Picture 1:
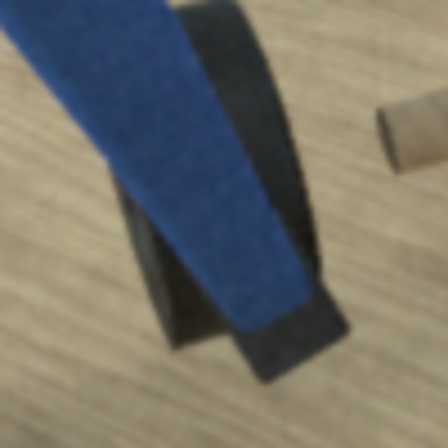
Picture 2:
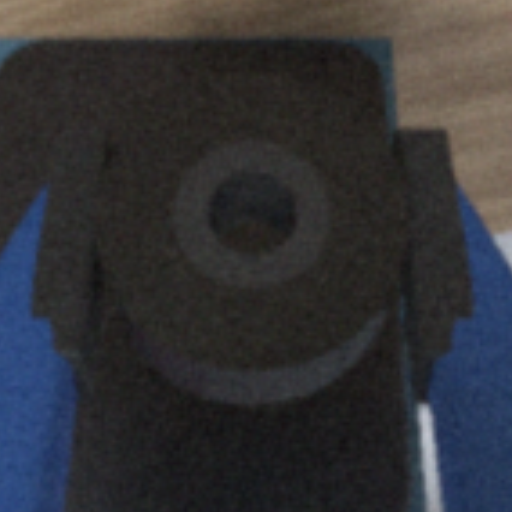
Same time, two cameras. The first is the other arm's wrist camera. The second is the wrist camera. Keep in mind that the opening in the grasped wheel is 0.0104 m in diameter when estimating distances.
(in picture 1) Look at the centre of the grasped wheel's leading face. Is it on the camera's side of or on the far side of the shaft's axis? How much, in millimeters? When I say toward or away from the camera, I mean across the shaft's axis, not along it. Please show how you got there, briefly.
Picture 1: leading end at (274, 150), shaft at (387, 141)
Picture 2: leading end at (252, 260), shaft at (215, 286)
Let g be the gap along the axis, d the offset away from picture 1's camera, and s the offset downward in picture 1
s ≈ -2.5 mm
In picture 1 it looks 12.3 mm out along the axis: 0.98 g + 0.18 d = 12.3
In picture 2 it looks 5.1 mm across the axis (right is positive): 0.94 d - 0.33 s = 5.1
Solving: g = 11.7 mm, d = 4.5 mm
So: Far side, 4.5 mm
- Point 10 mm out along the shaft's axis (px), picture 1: (300, 166)
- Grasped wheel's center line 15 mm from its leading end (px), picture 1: (143, 187)
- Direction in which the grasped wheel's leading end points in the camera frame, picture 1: [0.93, -0.28, 0.23]
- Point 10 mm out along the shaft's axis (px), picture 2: (212, 262)
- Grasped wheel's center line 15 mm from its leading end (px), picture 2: (252, 218)
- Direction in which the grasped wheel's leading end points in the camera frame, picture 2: [0.00, 0.52, 0.86]
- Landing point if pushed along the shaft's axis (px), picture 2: (252, 288)
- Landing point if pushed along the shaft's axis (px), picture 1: (374, 122)
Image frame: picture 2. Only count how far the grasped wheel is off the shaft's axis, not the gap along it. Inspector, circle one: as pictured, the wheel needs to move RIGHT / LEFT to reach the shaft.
Left
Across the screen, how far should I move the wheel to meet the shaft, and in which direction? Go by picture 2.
5.1 mm to the left
